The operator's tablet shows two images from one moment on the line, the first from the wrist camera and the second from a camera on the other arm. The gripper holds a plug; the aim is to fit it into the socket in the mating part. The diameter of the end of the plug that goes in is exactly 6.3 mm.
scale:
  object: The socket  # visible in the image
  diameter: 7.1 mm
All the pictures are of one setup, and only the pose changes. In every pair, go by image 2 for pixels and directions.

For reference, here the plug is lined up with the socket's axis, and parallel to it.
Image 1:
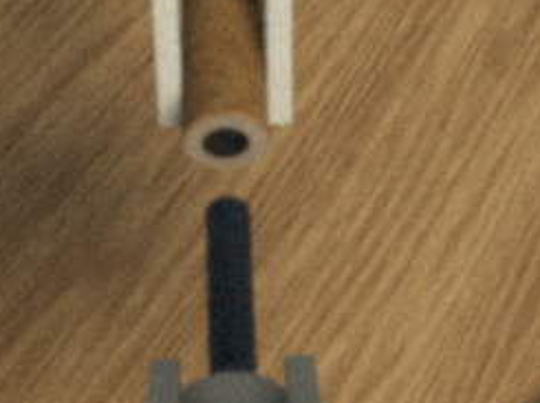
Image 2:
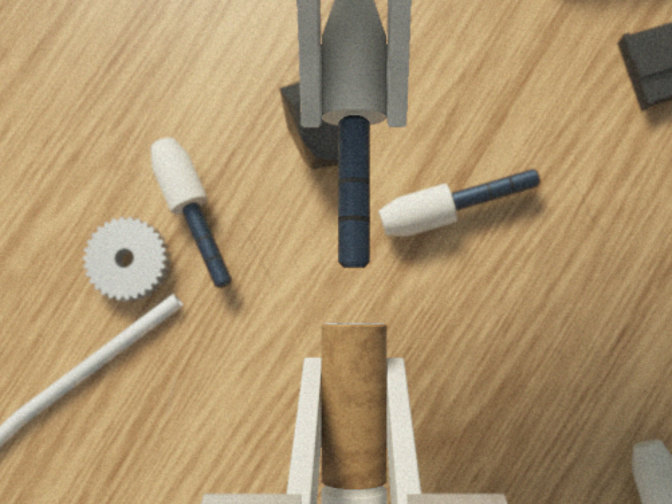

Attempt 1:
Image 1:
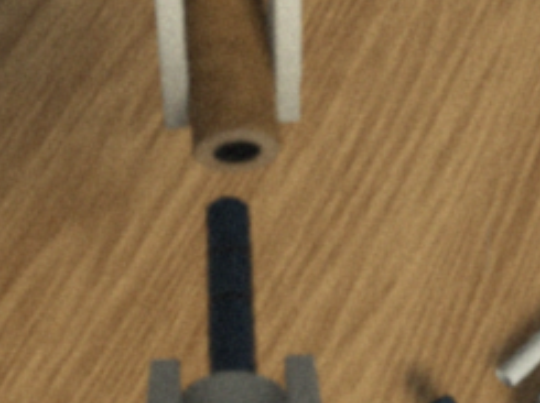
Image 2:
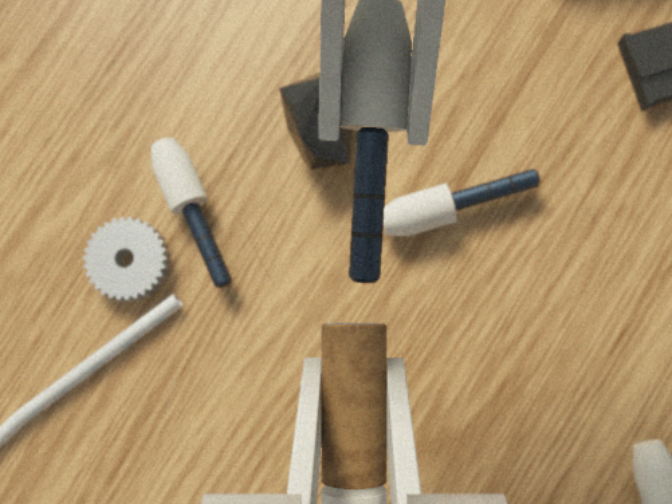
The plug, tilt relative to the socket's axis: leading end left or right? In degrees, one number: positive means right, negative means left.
-3

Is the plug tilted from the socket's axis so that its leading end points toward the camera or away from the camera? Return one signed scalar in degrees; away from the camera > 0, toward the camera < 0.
+9

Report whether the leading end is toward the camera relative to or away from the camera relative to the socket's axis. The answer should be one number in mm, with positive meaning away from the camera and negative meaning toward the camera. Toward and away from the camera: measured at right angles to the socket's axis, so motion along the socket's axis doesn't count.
+0.1
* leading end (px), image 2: (364, 282)
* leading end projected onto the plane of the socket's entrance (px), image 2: (364, 323)

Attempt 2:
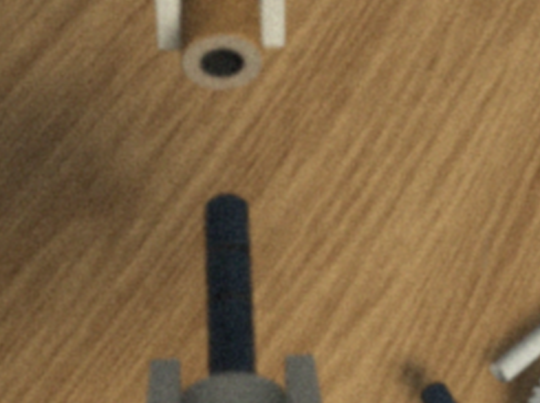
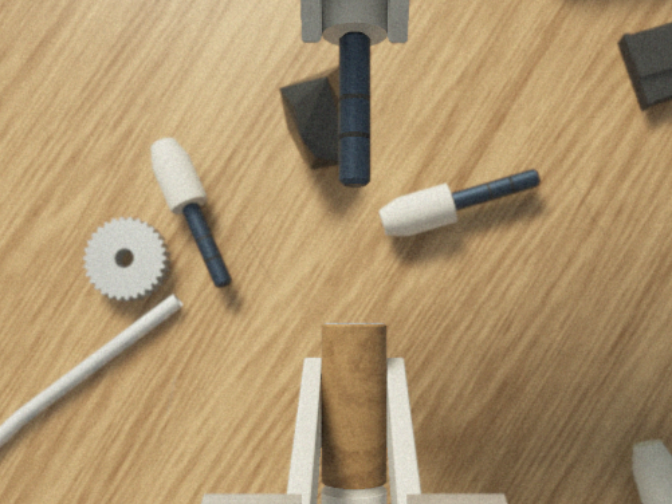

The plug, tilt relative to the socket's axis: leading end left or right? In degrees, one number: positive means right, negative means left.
0

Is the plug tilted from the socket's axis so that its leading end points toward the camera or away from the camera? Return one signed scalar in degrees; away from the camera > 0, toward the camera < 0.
0

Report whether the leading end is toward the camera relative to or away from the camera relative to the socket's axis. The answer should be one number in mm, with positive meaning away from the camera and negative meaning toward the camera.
-1.7
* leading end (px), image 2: (354, 185)
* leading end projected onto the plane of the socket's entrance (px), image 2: (354, 323)

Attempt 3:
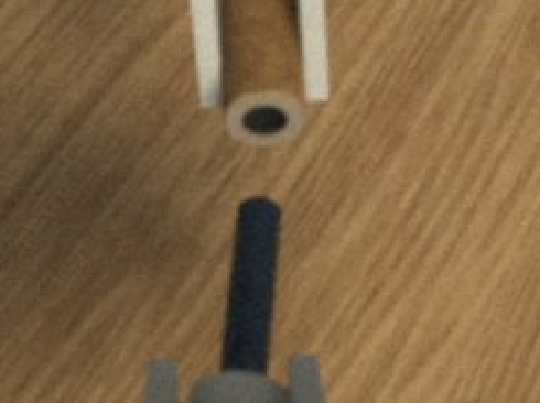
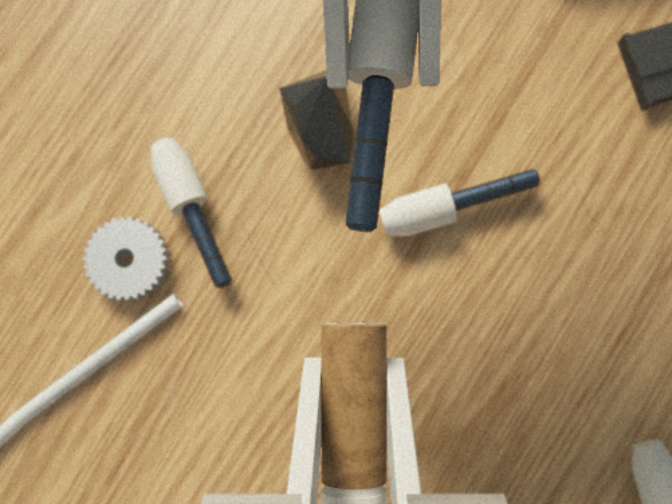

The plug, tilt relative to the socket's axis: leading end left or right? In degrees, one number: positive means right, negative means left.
-7

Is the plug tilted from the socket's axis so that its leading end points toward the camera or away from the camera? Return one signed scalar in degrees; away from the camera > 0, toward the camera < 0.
0

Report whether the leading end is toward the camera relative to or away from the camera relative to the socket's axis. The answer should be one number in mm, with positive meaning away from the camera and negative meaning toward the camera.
-3.2
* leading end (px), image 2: (360, 230)
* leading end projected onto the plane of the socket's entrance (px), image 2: (360, 324)

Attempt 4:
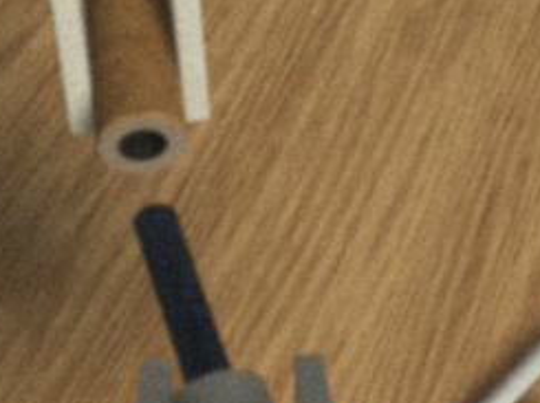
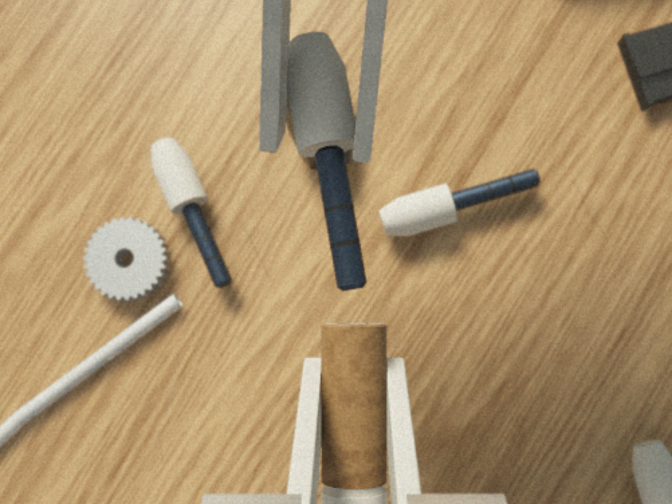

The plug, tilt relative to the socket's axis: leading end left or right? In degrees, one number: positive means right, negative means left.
+10

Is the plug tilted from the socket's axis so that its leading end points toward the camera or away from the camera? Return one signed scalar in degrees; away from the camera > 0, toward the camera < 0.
0

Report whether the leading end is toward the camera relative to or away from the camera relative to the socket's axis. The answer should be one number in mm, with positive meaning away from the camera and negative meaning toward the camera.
+6.5
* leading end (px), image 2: (352, 289)
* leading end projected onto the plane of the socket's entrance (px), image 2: (352, 323)

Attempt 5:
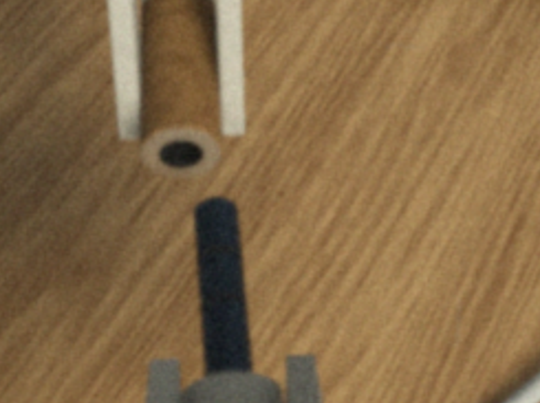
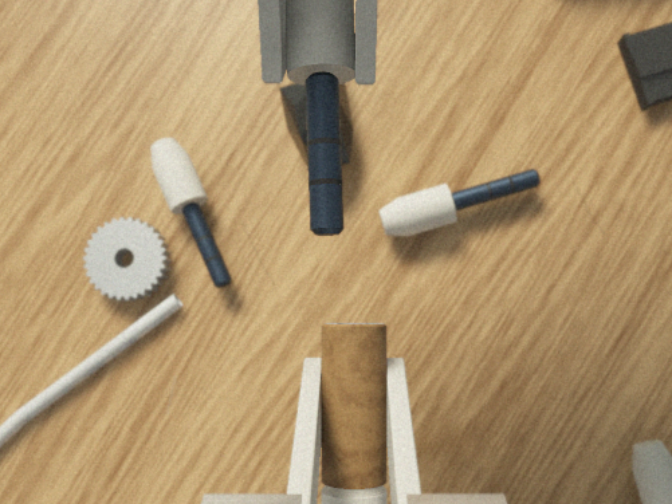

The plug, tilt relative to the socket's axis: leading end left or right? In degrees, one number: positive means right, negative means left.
+2

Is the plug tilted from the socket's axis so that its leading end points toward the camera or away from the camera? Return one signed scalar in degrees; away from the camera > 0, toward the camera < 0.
0

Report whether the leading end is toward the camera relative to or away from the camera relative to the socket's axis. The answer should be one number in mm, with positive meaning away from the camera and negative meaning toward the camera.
-8.9
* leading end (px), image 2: (327, 234)
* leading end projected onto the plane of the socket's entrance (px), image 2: (327, 324)
